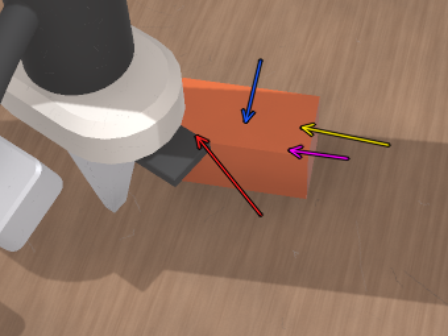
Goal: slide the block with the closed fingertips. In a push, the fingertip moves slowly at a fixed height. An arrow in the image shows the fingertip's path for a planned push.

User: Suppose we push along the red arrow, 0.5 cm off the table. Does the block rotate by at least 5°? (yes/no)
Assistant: yes
